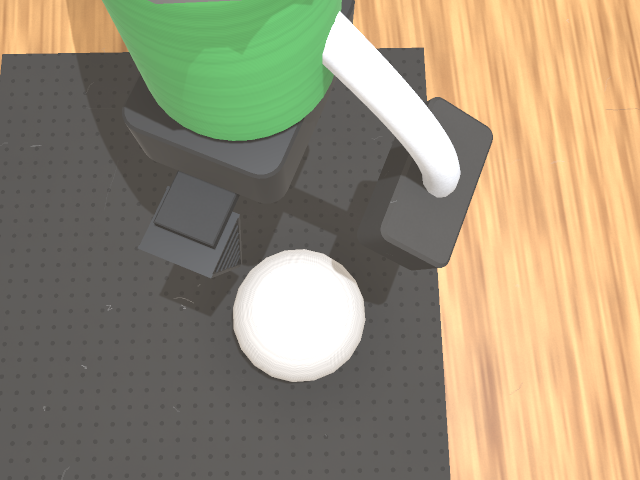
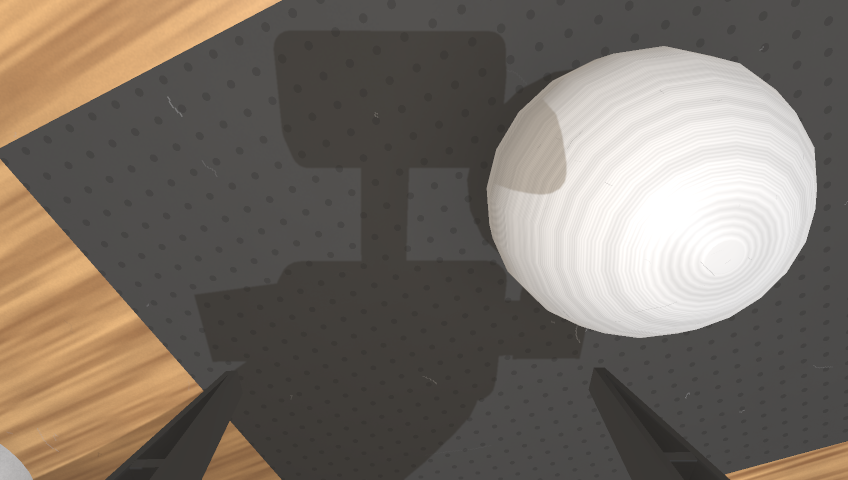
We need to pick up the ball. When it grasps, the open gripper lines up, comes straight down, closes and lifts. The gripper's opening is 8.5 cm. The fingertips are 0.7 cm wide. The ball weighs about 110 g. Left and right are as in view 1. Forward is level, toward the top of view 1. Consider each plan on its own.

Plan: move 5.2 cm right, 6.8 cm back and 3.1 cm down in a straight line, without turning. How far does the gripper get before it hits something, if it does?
About 0.9 cm

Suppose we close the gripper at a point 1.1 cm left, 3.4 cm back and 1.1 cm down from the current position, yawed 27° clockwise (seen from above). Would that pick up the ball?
No

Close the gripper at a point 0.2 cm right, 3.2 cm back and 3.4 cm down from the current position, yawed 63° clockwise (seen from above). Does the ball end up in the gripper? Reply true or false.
false

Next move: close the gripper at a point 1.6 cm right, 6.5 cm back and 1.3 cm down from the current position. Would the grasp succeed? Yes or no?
Yes

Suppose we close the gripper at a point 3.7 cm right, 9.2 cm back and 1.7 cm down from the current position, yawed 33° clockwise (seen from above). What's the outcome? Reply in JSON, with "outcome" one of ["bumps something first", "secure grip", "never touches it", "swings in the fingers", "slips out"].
{"outcome": "slips out"}

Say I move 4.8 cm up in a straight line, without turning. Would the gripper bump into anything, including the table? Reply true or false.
false
